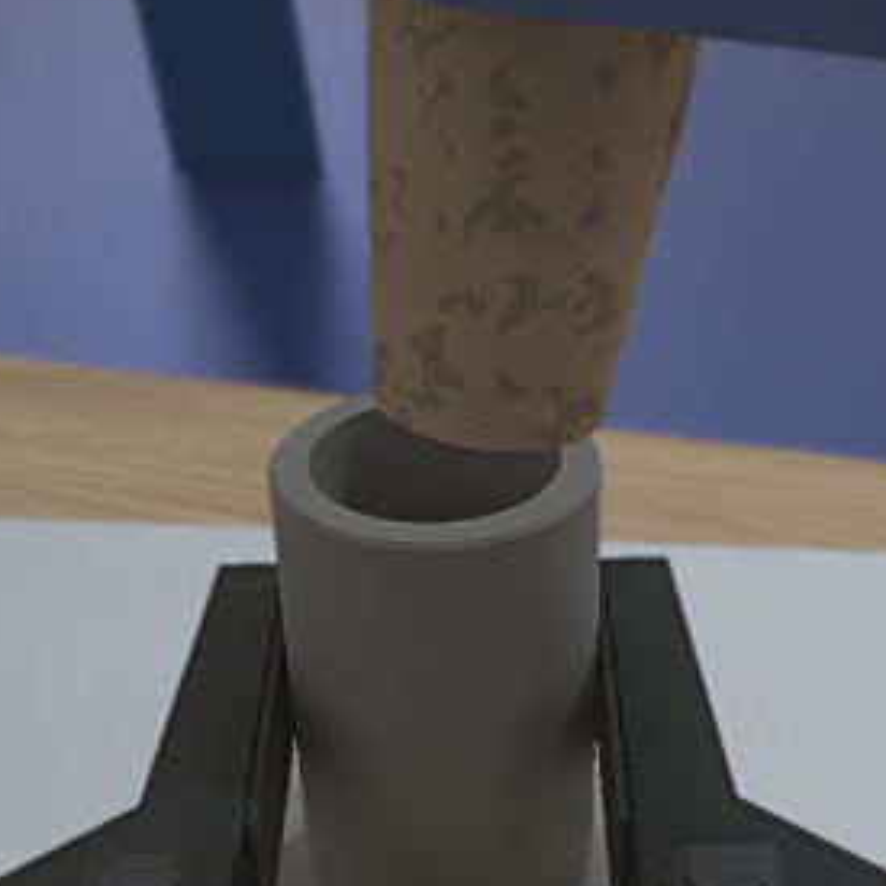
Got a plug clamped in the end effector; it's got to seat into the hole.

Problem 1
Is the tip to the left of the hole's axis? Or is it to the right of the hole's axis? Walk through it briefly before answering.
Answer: Tip at (487, 400), hole at (434, 457)
Gap along the axis ≈ 12.1 mm
Pushed straight in, it lands at (491, 572)
Its miss has a component of 52.7 px right
Scale that way ≈ 14.96 px/mm
Offset = 52.7 / 14.96 = 3.5 mm
=> Right

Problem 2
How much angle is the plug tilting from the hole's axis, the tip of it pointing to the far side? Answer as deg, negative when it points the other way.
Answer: -3

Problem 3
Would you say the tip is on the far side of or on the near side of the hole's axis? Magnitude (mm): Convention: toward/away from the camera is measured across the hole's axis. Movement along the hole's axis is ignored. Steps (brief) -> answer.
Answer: Tip at (487, 400), hole at (434, 457)
Gap along the axis ≈ 12.1 mm
Pushed straight in, it lands at (491, 572)
Its miss has a component of 116.5 px to the near side
Scale that way ≈ 7.68 px/mm
Offset = 116.5 / 7.68 = 15.2 mm
=> Near side, 15.2 mm

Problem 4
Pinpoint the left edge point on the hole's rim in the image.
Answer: (307, 461)

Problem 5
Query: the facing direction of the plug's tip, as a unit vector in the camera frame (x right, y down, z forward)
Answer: [-0.11, 0.84, 0.52]

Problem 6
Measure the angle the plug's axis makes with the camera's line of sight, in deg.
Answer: 67 degrees

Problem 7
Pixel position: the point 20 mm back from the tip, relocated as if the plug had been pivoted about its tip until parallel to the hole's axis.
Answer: (481, 56)
